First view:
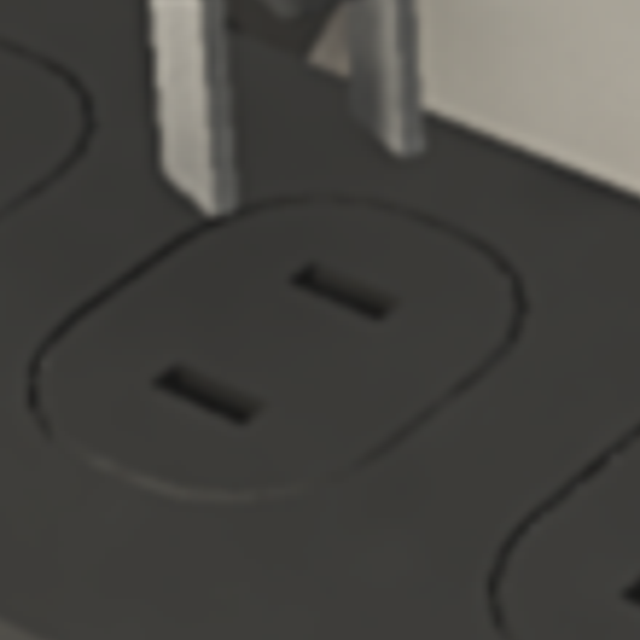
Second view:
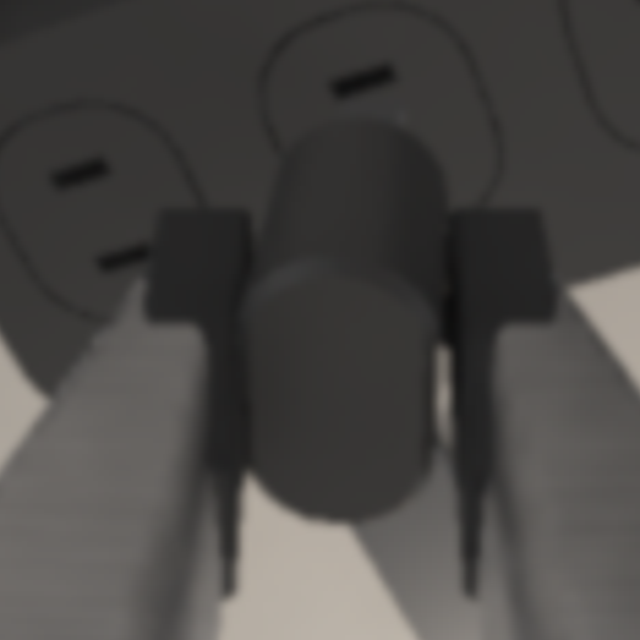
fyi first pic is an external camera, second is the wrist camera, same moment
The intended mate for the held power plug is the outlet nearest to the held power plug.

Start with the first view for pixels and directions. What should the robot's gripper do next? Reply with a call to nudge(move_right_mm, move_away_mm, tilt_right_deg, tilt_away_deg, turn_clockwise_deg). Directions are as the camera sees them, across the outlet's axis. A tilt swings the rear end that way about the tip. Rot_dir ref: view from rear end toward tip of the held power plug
nudge(-1.9, -2.0, -1, -5, -21)
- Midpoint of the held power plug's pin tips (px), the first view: [295, 166]
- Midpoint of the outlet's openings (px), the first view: [278, 341]
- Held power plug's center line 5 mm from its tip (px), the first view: [290, 93]
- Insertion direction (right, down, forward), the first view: [0.03, 0.85, 0.53]
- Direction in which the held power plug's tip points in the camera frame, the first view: [0.02, 0.89, 0.46]
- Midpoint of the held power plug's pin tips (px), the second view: [373, 159]
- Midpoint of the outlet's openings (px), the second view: [382, 128]
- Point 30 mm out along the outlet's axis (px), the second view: [381, 282]
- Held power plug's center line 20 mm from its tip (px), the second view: [359, 257]
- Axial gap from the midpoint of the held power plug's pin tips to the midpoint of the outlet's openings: 11 mm
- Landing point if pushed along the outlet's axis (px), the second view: [374, 108]
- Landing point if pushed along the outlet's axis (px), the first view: [308, 319]
